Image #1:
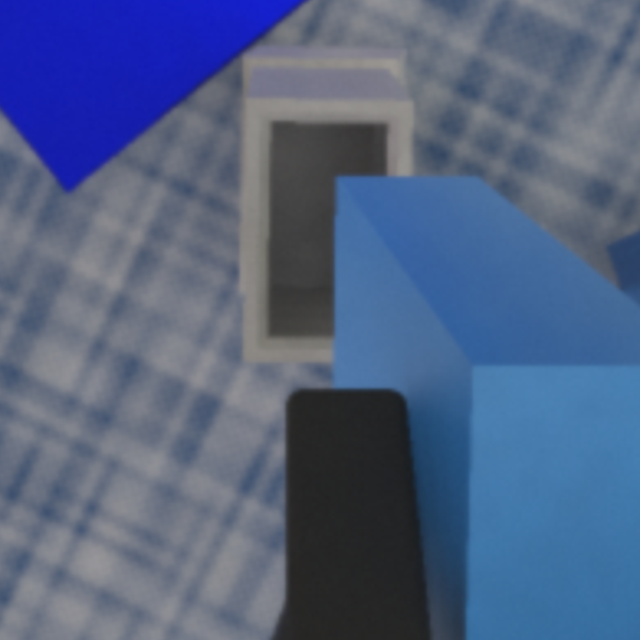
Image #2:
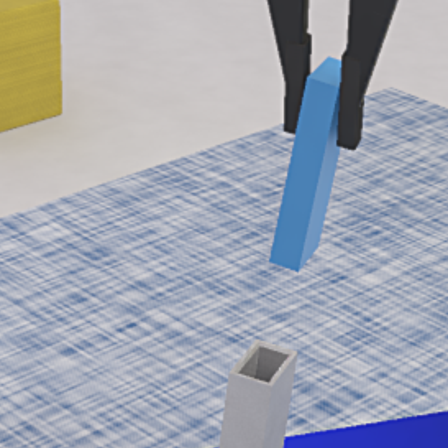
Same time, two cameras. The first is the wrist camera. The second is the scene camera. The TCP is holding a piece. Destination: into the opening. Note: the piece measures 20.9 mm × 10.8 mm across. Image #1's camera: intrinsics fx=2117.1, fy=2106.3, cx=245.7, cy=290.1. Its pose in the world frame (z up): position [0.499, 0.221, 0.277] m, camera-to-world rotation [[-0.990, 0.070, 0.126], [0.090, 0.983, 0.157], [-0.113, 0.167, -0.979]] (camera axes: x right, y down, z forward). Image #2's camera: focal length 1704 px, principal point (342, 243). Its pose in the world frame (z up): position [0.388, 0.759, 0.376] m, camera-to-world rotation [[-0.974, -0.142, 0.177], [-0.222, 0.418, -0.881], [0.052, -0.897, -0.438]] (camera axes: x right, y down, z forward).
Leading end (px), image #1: (403, 309)
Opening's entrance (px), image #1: (327, 232)
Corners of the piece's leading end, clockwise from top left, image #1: (336, 175), (476, 175), (469, 439), (332, 440)
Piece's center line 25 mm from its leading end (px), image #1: (449, 379)
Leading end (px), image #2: (293, 254)
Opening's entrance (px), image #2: (264, 362)
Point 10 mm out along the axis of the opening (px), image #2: (267, 338)
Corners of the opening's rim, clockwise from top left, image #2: (260, 343), (289, 352), (268, 381), (237, 371)
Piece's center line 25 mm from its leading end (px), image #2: (307, 190)
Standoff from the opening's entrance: 45.0 mm
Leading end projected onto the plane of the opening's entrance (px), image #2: (277, 365)
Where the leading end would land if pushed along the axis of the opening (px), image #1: (376, 228)
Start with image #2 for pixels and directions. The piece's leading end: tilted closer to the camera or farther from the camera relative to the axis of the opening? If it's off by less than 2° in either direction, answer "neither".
neither
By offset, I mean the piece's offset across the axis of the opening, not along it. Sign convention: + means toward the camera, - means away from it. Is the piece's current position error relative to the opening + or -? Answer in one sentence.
The error is +.
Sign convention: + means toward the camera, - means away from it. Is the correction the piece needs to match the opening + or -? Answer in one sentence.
The correction is -.
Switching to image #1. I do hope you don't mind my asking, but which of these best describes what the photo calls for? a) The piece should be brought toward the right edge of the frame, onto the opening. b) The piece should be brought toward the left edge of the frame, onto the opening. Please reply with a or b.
b
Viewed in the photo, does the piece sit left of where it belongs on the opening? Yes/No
No
